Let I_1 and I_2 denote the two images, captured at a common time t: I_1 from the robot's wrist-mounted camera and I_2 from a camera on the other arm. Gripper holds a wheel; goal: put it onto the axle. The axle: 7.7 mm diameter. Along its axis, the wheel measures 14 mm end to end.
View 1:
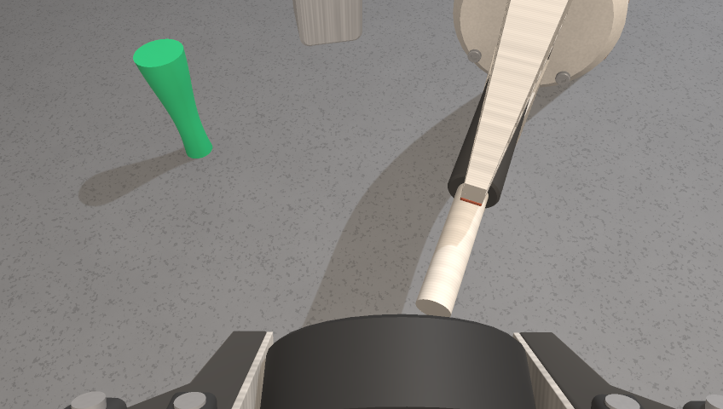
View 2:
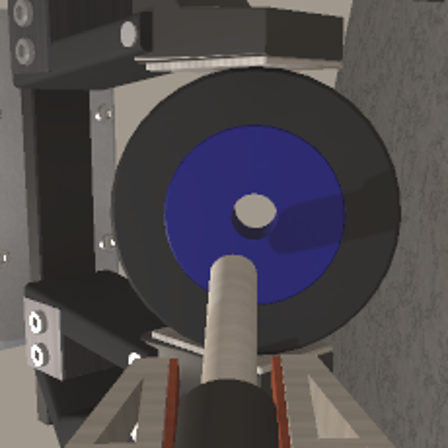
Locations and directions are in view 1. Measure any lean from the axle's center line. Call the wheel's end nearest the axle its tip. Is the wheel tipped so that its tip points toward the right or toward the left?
Its tip points toward the left.
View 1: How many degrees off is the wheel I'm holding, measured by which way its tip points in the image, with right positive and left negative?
-21.8°
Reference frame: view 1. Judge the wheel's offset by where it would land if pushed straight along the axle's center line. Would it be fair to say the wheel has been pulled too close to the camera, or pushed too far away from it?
pushed
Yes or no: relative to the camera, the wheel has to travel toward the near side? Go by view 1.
Yes
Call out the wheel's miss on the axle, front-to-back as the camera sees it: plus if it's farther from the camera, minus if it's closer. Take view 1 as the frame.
+4 mm
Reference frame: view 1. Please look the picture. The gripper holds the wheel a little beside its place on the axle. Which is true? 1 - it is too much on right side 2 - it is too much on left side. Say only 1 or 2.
2
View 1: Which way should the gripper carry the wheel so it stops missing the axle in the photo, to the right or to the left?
It should carry it to the right.
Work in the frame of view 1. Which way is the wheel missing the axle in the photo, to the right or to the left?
It's missing it to the left.
